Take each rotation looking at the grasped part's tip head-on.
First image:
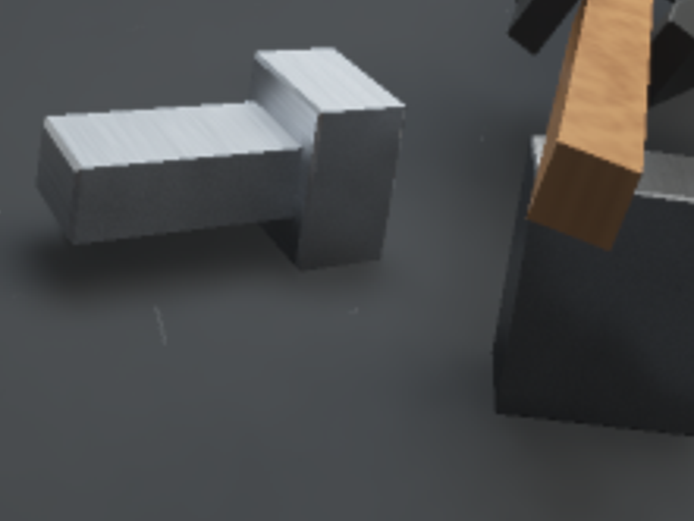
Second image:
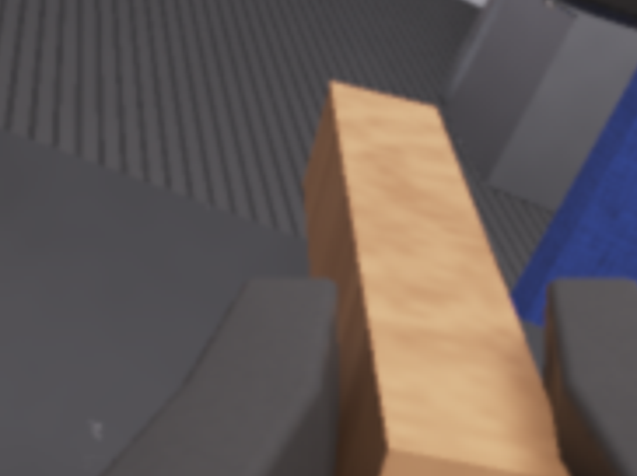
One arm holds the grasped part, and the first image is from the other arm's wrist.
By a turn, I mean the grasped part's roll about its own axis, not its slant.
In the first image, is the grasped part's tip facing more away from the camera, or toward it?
toward
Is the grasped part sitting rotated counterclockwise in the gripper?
yes
